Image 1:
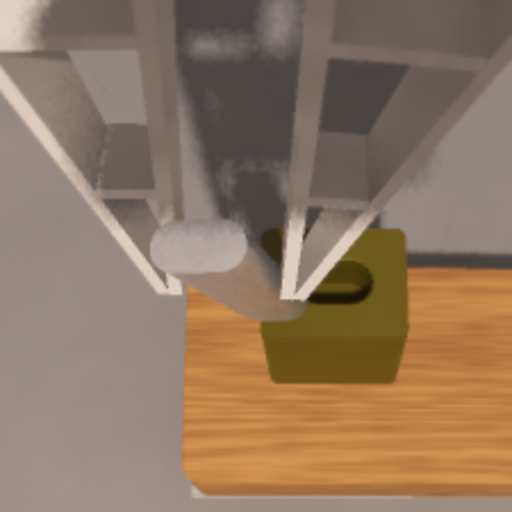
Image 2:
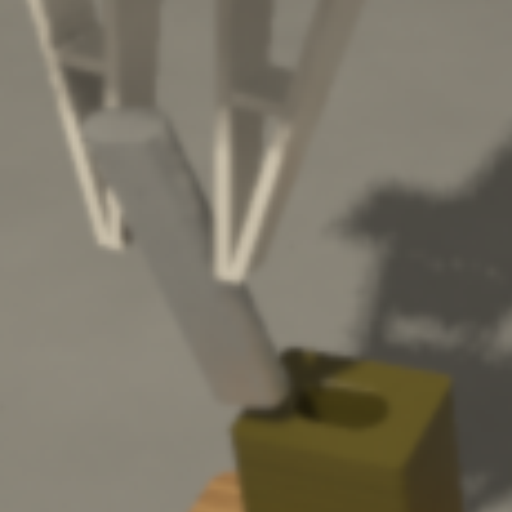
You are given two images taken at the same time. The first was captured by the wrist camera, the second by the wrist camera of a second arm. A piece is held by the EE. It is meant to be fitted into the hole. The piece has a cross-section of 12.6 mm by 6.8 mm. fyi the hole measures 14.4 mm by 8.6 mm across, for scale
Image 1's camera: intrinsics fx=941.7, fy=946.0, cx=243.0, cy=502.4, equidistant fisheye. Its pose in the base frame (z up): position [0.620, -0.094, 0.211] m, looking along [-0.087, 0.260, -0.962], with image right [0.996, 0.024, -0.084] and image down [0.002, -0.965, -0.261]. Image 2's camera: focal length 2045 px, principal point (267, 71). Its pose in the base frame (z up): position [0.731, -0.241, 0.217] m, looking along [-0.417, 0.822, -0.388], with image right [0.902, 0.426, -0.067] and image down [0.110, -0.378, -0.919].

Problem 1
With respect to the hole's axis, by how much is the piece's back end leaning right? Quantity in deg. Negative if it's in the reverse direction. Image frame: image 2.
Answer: -12

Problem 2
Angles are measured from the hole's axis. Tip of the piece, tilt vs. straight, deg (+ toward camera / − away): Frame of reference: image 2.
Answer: -7°

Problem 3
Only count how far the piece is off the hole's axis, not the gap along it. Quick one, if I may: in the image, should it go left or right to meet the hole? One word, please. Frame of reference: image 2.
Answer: right

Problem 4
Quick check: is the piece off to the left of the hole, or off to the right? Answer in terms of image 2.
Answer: It's off to the left.
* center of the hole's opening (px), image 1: (334, 280)
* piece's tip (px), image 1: (272, 301)
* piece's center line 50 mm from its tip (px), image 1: (201, 248)
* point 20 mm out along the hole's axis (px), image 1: (334, 236)
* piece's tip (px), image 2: (251, 388)
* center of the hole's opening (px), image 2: (341, 404)
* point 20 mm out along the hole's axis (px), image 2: (327, 292)
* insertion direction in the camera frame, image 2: [0.12, 0.87, 0.49]
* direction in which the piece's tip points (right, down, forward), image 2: [0.31, 0.75, 0.58]
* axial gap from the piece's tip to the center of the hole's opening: 5 mm
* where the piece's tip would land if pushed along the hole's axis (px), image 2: (255, 415)
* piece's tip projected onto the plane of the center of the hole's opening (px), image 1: (273, 311)

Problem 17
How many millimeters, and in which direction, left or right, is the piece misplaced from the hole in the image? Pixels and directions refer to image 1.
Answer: 12 mm, left

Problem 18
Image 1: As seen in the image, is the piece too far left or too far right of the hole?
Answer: Too far left
